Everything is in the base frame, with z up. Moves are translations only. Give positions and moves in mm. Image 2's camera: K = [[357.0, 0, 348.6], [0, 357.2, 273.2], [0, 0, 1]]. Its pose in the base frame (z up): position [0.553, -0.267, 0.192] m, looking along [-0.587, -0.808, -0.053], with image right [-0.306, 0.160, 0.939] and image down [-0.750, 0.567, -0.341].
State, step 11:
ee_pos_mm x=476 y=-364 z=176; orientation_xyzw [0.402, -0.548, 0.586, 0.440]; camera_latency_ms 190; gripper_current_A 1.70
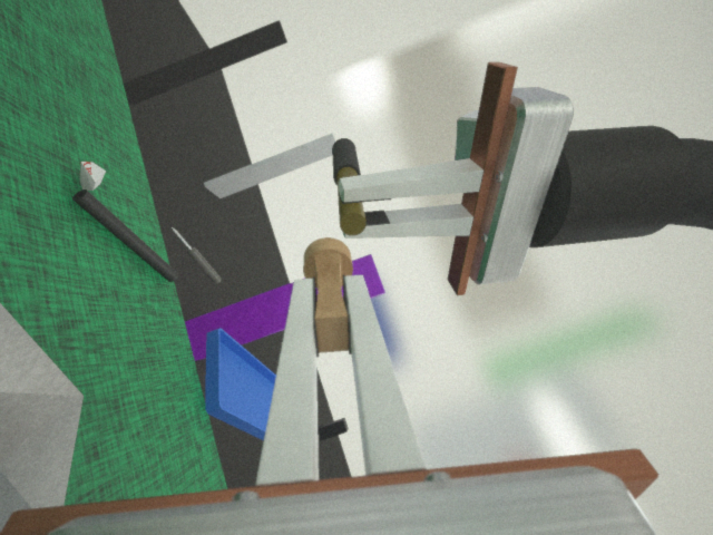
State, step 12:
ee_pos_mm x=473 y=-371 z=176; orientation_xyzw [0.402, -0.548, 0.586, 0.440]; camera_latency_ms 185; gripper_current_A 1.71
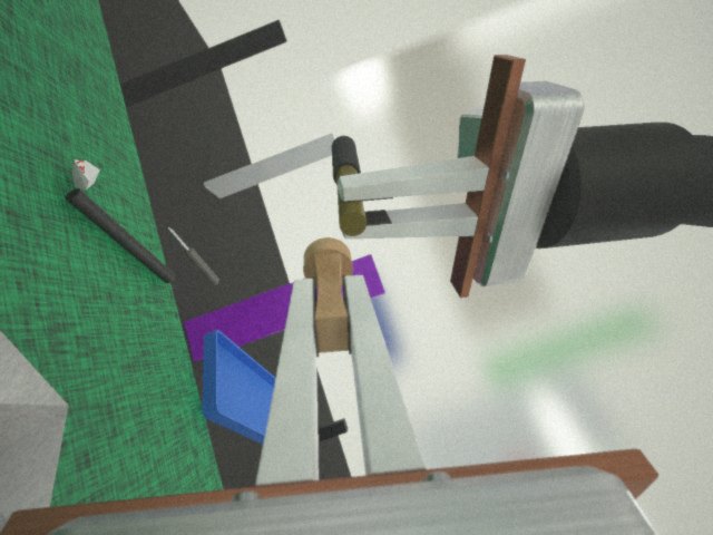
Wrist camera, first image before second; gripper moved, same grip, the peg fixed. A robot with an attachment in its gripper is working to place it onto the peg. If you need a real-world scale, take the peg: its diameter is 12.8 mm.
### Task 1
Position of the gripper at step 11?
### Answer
x=476 y=-364 z=176
